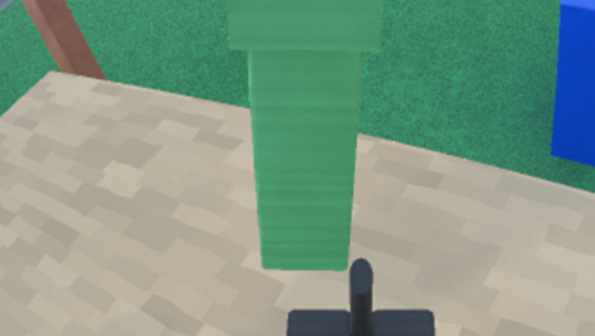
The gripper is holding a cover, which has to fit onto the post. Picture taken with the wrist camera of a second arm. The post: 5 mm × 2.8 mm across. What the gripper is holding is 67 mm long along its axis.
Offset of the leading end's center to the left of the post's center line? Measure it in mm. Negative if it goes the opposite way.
5.6
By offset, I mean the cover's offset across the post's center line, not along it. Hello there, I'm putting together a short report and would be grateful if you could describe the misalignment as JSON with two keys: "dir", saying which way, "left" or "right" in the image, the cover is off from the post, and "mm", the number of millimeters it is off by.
{"dir": "left", "mm": 5.6}
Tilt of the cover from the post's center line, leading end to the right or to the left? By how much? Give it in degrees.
4.2° left
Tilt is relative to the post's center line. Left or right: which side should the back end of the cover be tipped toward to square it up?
Left
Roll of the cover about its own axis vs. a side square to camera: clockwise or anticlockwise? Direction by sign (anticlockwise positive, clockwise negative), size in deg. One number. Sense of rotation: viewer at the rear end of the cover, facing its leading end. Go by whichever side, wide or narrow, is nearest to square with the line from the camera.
-1.7
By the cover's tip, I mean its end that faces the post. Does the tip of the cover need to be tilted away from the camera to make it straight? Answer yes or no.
yes
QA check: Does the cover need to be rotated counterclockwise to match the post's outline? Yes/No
No
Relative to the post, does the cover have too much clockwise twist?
No.
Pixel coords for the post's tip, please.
(361, 275)
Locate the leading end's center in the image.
(306, 234)
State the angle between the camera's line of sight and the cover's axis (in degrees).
46.4
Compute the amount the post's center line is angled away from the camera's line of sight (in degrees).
35.0
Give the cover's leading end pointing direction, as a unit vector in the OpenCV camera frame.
[-0.05, 0.74, 0.67]
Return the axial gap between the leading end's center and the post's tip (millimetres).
8.9
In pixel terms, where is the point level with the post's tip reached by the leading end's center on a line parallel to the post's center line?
(312, 284)
